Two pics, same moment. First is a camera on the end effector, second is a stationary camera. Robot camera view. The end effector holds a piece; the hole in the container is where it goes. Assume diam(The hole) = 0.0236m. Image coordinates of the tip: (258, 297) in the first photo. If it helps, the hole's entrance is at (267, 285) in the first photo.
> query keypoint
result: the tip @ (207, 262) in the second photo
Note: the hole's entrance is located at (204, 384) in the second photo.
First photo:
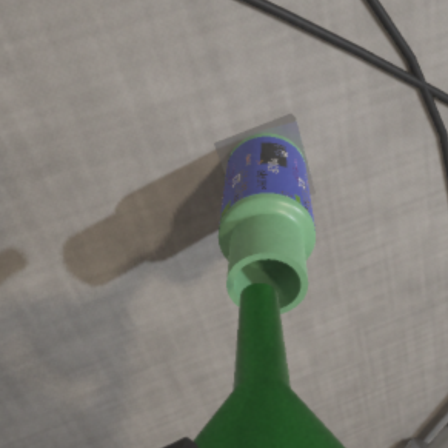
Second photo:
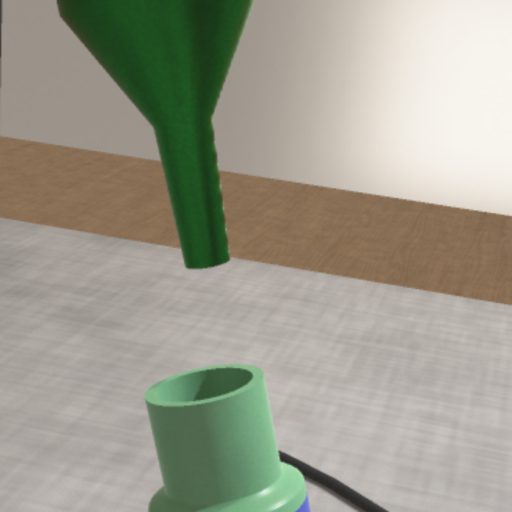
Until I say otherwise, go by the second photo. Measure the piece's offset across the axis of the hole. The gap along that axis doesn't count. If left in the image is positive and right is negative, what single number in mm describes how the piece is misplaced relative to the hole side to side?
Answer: -6.5 mm
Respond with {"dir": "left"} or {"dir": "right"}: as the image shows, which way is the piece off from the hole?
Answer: {"dir": "right"}
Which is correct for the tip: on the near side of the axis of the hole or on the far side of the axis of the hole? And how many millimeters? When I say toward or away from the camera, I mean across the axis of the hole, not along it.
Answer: Far side, 15.9 mm
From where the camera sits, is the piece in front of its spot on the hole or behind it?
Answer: behind
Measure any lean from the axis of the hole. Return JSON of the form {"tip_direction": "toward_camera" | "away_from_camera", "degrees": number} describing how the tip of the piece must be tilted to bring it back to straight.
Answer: {"tip_direction": "toward_camera", "degrees": 1.9}
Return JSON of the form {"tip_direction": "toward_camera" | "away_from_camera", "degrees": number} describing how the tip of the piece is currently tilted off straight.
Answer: {"tip_direction": "away_from_camera", "degrees": 1.9}
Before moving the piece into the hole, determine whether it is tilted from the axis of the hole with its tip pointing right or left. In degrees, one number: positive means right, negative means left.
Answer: -0.9
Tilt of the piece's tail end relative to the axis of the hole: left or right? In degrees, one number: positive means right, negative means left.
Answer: 0.9
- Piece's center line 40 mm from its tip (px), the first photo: (262, 418)
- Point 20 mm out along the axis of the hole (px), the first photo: (267, 326)
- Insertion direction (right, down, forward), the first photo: [-0.01, -0.53, 0.85]
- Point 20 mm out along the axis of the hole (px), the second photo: (187, 303)
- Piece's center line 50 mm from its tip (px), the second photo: (170, 50)
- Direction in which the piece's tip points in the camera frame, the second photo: [0.17, 0.92, 0.35]
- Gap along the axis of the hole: 25.2 mm
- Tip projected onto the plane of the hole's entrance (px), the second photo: (226, 360)
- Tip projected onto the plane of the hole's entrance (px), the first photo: (259, 246)
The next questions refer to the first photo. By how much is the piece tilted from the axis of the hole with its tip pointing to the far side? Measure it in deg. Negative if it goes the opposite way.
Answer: -1.1
